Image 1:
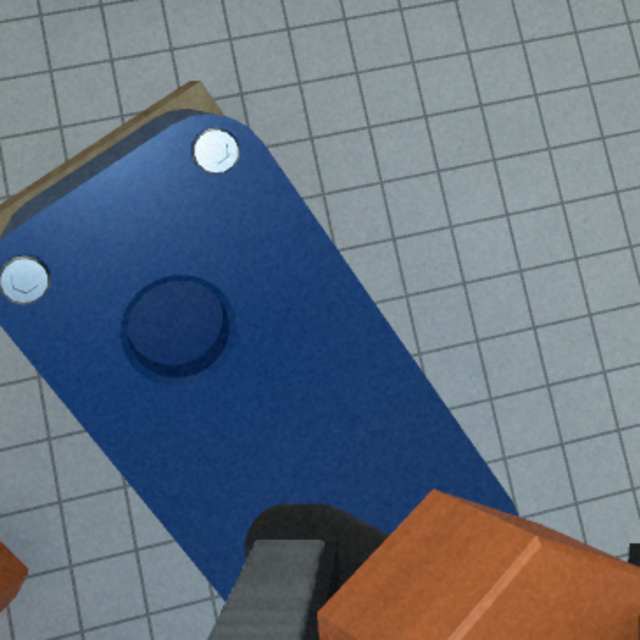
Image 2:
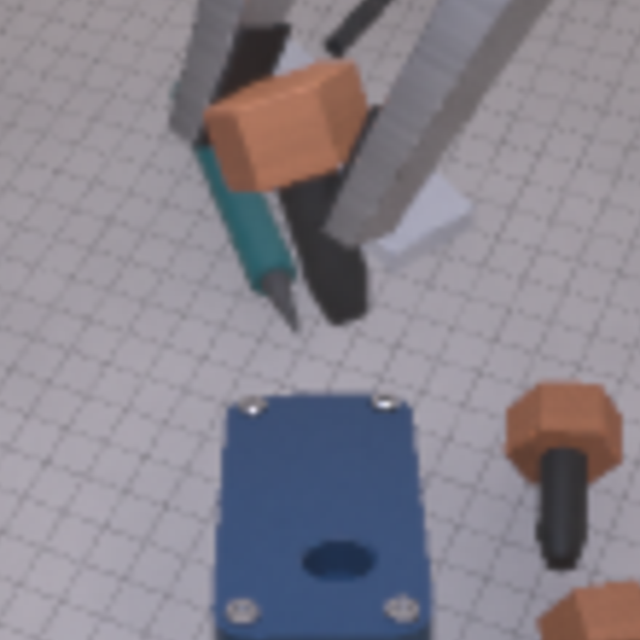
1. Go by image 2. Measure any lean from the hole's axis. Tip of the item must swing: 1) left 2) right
1
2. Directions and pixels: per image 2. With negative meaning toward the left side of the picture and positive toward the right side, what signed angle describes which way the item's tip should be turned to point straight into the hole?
-17°
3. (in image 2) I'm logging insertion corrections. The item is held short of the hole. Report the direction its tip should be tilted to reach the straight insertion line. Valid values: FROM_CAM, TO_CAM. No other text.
FROM_CAM
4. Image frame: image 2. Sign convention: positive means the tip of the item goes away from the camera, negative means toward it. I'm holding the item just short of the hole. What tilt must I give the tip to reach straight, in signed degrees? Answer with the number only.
12
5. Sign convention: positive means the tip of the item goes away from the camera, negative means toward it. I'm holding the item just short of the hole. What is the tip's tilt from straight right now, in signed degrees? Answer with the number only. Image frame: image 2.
-12
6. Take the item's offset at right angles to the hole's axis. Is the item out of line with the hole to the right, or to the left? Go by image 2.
right
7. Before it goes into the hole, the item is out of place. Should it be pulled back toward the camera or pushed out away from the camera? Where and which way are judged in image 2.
Pulled back
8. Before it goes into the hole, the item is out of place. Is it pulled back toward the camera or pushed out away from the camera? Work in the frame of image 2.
Pushed out
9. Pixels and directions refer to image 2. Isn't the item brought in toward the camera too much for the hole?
No
